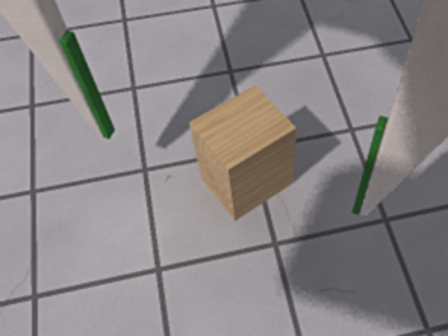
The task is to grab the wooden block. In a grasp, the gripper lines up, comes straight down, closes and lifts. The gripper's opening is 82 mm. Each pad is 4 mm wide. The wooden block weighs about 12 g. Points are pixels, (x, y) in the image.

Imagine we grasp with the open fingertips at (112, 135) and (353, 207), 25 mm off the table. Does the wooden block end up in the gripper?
No.
